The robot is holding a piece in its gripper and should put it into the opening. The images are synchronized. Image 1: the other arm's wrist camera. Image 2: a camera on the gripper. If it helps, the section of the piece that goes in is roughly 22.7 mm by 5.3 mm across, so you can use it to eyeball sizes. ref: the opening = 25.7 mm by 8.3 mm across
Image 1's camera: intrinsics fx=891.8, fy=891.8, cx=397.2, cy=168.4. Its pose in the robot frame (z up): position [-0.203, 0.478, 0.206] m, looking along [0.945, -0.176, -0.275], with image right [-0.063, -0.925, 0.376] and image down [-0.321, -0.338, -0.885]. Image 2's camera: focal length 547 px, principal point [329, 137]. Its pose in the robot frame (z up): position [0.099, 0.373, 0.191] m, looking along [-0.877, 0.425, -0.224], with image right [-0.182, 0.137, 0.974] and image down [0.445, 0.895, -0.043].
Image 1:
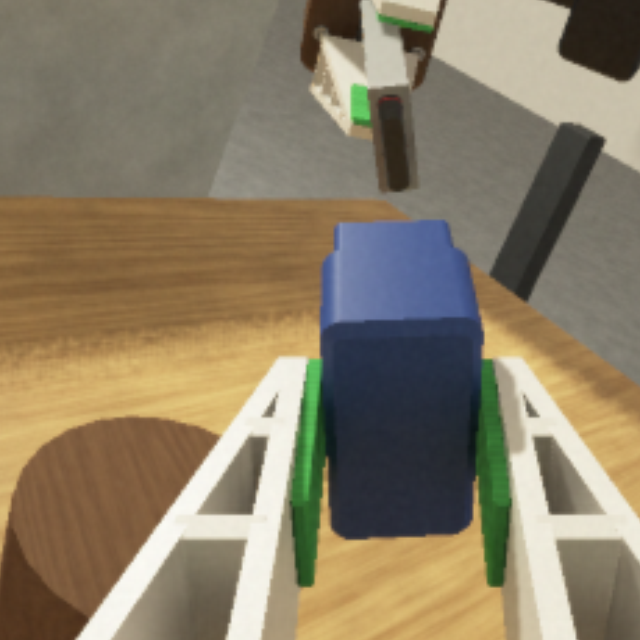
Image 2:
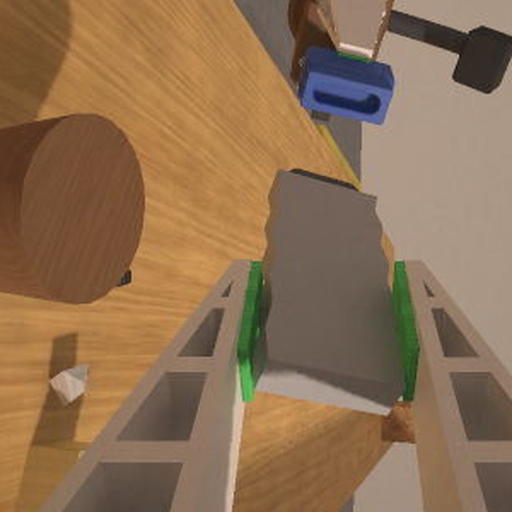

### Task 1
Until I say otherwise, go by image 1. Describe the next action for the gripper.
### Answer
Tilt the piece's rear end 2 degrees farther from the camera, pivoting on its tip. Turn it 5 degrees counterclockwise, as seen from its rear end. Move the piece 3.3 mm left and 10.2 mm closer to the camera. Then push it straight in.
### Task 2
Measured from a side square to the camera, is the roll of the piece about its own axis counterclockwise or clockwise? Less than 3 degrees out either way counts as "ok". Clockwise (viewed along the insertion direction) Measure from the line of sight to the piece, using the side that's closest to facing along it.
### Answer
ok
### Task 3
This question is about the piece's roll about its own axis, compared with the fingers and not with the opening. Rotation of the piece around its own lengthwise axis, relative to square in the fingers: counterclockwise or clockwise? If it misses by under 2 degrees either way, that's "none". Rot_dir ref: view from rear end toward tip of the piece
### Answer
Clockwise
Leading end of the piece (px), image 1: [395, 156]
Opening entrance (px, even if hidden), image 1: [392, 316]
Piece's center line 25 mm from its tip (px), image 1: [389, 101]
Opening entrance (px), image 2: [346, 99]
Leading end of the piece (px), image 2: [321, 182]
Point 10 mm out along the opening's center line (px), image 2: [347, 110]
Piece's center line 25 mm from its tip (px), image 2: [324, 244]
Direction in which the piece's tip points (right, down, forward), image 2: [-0.04, -0.50, 0.86]
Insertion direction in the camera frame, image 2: [0.00, -0.49, 0.87]
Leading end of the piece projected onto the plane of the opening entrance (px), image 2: [323, 83]
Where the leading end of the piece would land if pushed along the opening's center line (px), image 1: [420, 368]
